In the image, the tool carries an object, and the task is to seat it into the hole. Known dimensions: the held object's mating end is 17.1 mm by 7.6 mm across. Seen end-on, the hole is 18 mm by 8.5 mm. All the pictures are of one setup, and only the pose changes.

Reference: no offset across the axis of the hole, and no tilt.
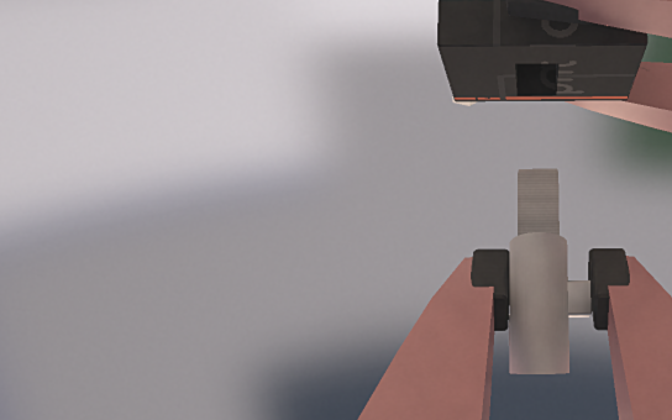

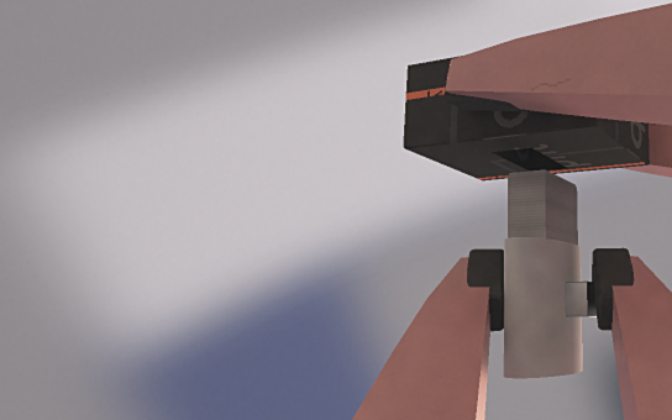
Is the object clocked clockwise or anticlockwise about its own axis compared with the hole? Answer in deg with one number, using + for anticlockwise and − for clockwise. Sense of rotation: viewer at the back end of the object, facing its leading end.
-2

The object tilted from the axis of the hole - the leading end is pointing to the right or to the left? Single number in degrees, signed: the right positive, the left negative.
-1

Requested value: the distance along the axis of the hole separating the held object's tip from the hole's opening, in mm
3.4

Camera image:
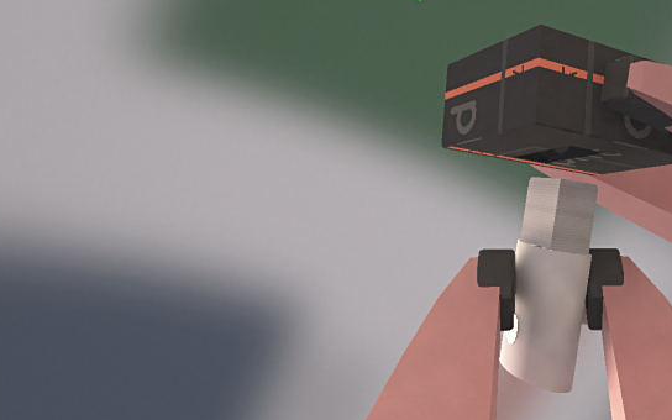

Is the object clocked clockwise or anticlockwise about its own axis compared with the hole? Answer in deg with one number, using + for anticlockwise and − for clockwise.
+16

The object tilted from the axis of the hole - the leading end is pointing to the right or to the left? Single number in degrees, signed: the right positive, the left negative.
+6

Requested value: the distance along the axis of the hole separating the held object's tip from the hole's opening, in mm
4.5

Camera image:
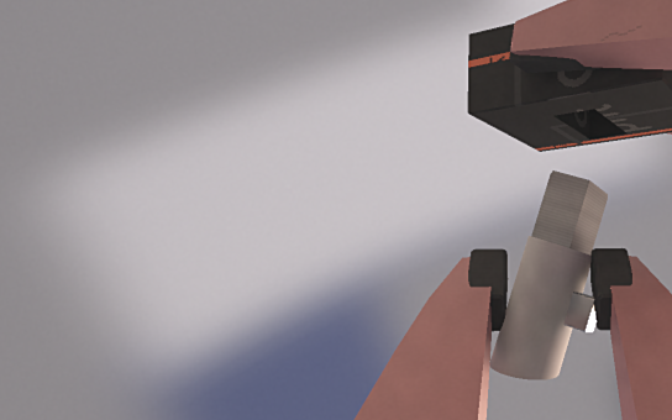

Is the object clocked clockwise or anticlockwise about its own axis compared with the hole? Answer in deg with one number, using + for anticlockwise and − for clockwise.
-11

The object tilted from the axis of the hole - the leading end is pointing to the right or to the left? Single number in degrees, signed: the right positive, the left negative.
+18

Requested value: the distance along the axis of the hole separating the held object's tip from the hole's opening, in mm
11.9
